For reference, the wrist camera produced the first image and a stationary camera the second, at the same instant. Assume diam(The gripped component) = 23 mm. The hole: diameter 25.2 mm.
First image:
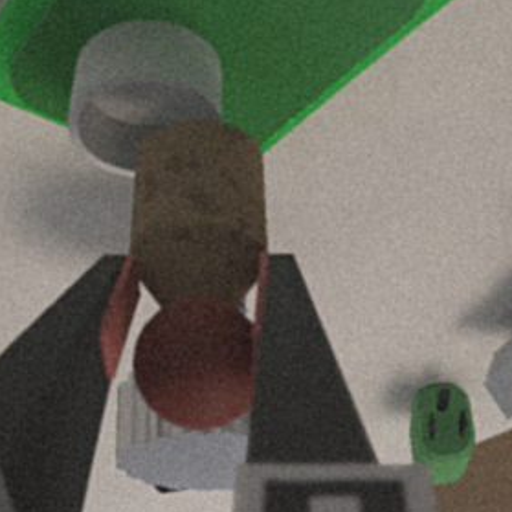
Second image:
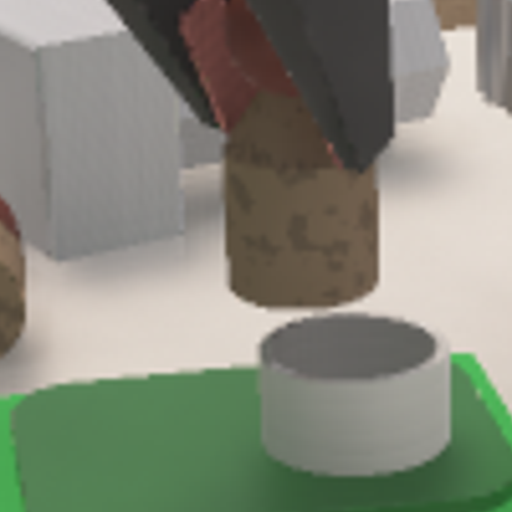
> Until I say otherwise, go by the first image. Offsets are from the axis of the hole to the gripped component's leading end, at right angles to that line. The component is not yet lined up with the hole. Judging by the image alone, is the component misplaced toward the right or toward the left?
Toward the right
